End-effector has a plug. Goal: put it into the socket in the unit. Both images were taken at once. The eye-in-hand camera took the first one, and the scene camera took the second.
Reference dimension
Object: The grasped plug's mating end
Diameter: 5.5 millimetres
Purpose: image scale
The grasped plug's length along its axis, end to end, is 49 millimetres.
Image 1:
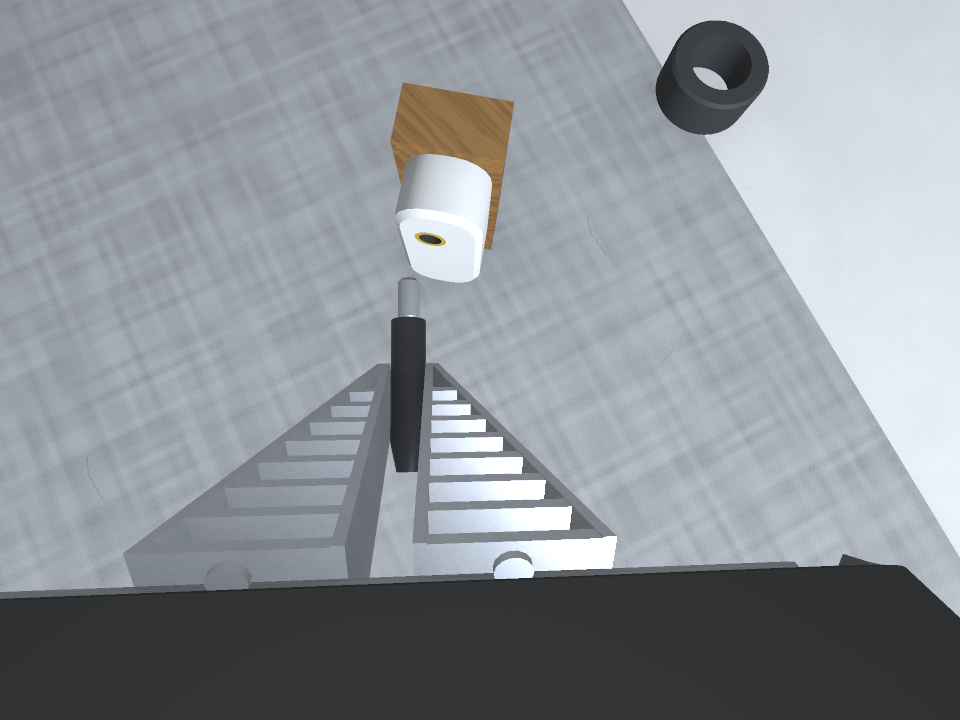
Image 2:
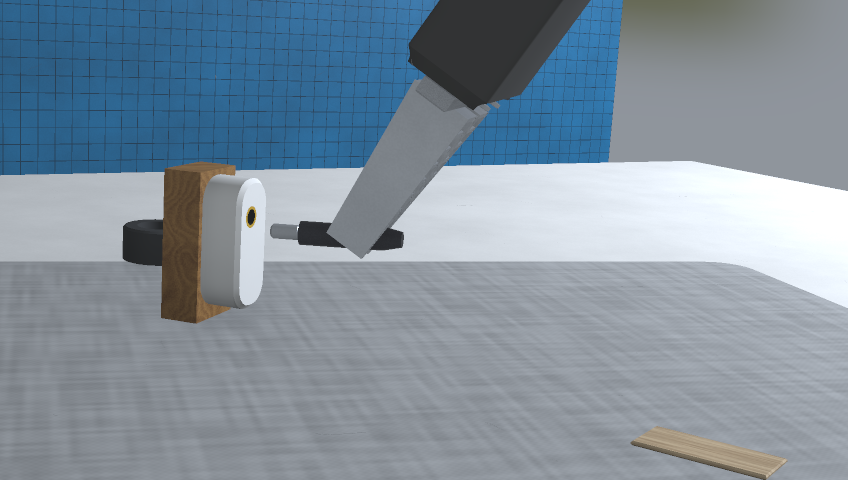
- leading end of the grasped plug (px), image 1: (408, 279)
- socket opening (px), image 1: (430, 239)
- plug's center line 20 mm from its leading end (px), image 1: (408, 355)
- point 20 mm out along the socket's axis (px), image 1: (415, 314)
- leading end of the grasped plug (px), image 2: (271, 230)
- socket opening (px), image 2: (251, 217)
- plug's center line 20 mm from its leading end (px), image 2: (324, 234)
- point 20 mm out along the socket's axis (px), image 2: (299, 223)
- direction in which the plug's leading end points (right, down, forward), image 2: [-0.99, -0.07, 0.15]
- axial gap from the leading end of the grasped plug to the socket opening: 10.5 mm
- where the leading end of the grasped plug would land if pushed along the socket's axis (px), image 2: (245, 227)
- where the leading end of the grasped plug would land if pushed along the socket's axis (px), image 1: (416, 241)
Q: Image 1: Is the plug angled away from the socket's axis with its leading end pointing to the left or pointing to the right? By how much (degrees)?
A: 11° left
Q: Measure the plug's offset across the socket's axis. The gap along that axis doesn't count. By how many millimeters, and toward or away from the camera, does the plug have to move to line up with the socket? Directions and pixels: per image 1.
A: 3.9 mm toward the camera.
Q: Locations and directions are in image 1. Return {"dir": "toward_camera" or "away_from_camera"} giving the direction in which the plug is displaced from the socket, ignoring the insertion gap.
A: {"dir": "away_from_camera"}
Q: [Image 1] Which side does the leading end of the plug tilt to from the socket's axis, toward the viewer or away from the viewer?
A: away
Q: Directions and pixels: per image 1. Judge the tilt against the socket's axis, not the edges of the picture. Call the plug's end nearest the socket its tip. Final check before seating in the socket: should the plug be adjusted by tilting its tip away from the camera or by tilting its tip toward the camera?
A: It should be adjusted by tilting its tip 3° toward the camera.
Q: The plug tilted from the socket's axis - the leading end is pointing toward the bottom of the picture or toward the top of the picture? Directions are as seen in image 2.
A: down
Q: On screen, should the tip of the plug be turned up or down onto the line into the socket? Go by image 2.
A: up
